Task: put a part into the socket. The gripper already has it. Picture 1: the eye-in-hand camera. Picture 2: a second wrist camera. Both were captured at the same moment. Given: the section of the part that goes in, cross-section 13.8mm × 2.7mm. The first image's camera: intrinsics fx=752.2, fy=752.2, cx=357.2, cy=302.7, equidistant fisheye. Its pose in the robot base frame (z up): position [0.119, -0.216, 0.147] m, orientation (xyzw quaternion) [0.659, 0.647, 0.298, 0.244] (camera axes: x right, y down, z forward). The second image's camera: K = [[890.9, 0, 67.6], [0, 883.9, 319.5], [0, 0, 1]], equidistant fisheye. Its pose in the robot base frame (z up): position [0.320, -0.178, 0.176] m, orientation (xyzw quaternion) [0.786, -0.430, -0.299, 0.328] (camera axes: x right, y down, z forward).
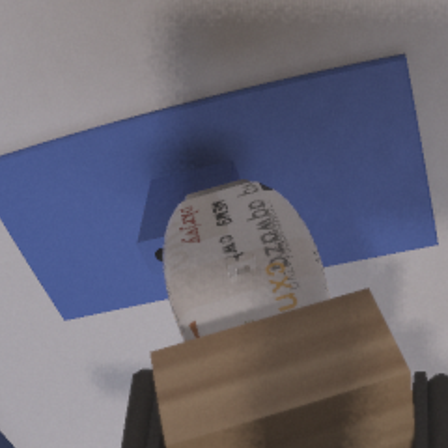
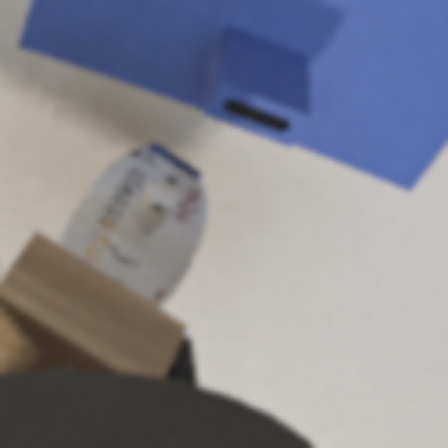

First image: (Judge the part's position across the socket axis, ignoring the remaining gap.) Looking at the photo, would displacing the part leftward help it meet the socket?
Yes
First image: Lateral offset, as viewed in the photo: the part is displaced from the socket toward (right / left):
Right
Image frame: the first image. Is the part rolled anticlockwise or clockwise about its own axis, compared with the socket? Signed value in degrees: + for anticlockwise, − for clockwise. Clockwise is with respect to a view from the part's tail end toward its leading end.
-5.8
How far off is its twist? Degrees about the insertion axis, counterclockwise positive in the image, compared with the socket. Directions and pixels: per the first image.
-5.8
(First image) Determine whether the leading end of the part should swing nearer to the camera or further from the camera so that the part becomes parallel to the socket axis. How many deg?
5.4° nearer
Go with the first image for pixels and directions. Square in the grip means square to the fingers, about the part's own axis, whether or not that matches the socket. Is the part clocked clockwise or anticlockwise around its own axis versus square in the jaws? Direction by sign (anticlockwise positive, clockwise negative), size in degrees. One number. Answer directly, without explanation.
5.5
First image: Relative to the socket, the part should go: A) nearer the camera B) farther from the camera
B
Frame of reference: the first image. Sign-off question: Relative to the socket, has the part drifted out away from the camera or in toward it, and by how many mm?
In toward the camera, 19.4 mm
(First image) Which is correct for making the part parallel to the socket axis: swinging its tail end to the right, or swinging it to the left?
Left
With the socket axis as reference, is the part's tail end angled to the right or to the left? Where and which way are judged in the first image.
Right
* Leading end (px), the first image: (217, 191)
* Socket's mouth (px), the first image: (188, 249)
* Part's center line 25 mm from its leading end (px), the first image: (241, 271)
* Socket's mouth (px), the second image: (256, 116)
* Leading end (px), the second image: (176, 160)
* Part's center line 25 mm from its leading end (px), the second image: (135, 229)
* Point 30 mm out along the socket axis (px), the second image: (250, 213)
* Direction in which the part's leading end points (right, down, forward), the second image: [0.40, -0.67, 0.62]
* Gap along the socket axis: 4.3 mm
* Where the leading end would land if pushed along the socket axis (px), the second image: (178, 148)
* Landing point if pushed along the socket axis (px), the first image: (218, 179)
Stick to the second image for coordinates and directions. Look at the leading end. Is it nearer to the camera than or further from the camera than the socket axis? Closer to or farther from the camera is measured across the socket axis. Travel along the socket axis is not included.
Further
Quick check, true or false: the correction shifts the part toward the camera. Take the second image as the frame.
True
